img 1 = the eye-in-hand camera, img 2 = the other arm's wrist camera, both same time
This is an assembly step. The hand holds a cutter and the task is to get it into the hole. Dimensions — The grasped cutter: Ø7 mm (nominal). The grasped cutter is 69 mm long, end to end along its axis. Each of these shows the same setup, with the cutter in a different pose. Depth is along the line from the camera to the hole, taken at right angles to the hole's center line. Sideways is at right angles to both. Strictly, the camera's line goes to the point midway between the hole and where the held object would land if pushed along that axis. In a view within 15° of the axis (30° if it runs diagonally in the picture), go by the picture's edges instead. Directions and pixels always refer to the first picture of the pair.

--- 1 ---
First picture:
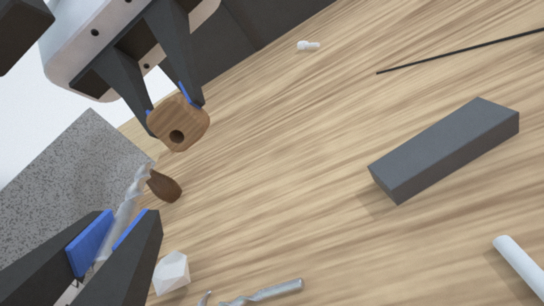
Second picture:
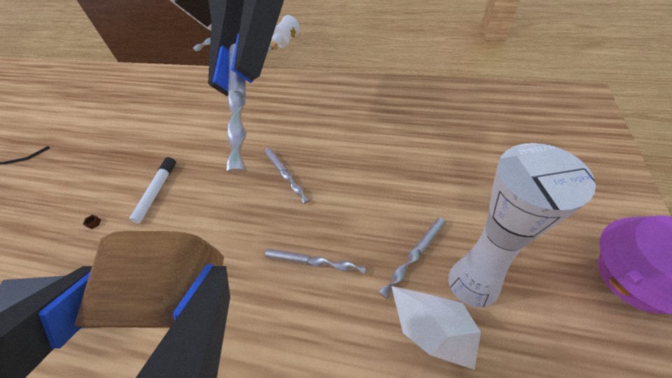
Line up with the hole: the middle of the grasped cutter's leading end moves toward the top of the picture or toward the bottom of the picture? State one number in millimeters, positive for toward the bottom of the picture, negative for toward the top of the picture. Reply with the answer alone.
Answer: -7.2
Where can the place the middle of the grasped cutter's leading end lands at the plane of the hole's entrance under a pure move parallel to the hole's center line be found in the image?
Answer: (164, 148)

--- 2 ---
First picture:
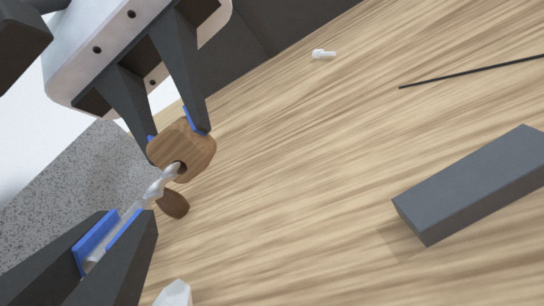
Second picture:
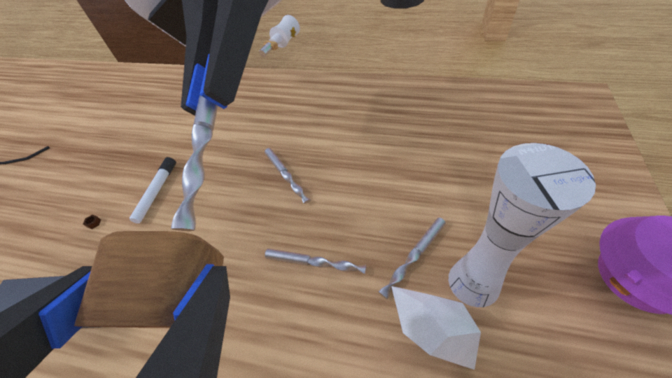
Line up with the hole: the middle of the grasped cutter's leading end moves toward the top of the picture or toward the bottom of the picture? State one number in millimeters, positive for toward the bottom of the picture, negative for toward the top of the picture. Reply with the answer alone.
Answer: 3.1
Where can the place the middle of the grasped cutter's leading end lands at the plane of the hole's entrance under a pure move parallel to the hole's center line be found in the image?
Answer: (179, 162)

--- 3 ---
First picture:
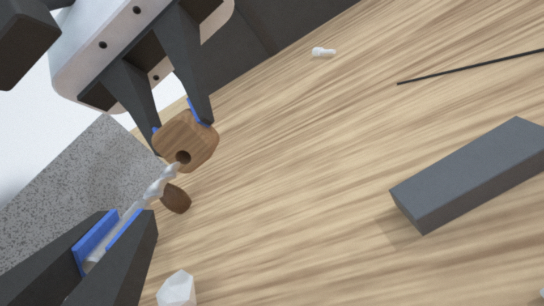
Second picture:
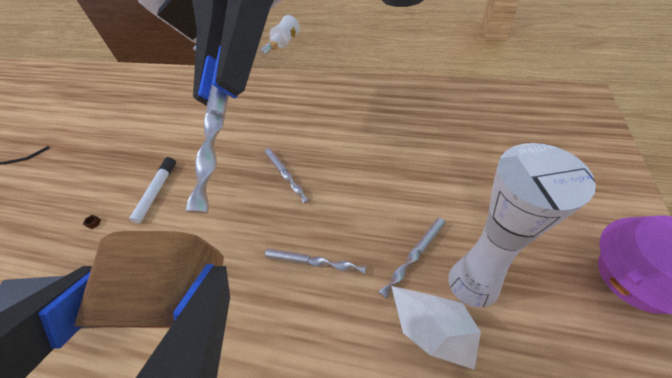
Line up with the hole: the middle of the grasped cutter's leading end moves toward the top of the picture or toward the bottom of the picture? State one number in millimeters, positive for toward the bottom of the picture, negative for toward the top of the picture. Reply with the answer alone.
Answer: 0.0
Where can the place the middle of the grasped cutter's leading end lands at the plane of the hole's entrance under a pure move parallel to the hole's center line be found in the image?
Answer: (183, 157)

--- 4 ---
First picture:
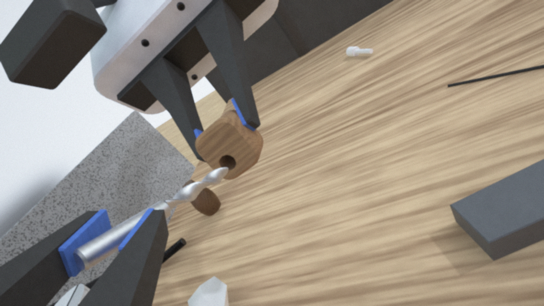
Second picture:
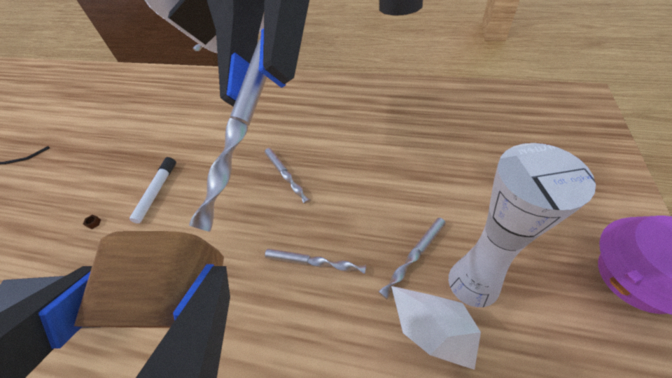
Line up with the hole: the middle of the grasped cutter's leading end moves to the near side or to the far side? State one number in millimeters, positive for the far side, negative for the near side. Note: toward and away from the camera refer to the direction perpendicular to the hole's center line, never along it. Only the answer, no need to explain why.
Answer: -1.7
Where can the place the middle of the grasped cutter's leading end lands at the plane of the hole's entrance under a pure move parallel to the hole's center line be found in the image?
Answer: (227, 166)
